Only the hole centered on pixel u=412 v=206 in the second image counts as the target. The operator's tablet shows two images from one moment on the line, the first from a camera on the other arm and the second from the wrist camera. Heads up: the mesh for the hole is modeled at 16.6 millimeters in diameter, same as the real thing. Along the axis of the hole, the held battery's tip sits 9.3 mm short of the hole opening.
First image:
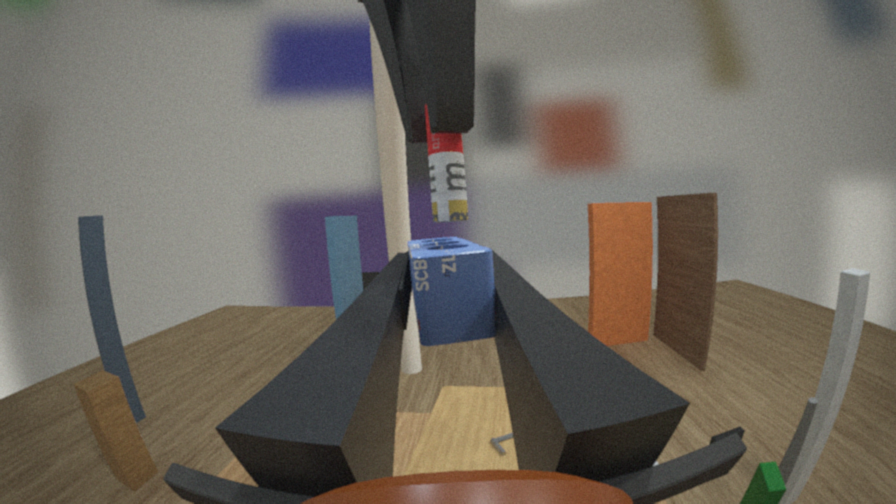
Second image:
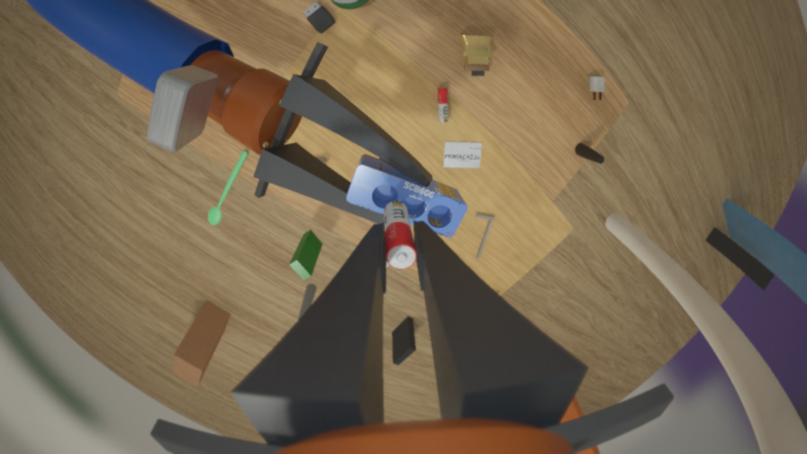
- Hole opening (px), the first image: (441, 243)
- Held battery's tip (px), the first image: (450, 221)
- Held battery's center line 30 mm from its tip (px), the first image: (445, 149)
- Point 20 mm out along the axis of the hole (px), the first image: (437, 197)
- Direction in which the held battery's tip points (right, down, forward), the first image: [0.07, 1.00, 0.07]
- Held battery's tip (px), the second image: (395, 211)
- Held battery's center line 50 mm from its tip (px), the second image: (401, 257)
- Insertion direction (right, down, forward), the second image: [-0.04, -0.45, 0.89]
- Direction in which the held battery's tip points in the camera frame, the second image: [-0.08, -0.47, 0.88]
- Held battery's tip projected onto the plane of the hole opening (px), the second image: (395, 205)
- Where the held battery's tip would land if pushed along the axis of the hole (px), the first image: (452, 244)
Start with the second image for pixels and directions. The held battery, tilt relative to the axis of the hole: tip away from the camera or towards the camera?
Towards
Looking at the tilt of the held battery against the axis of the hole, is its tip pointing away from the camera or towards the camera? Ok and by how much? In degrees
Towards, 2 degrees
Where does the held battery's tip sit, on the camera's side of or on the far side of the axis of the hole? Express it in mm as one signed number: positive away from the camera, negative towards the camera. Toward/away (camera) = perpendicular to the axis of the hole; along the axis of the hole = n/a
-2.4
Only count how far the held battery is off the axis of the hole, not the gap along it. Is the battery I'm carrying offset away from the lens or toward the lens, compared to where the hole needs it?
It's offset toward the lens.
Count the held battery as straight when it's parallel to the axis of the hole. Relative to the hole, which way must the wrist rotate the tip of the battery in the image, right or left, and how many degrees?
Right, 2 degrees
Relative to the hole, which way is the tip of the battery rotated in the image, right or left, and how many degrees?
Left, 2 degrees
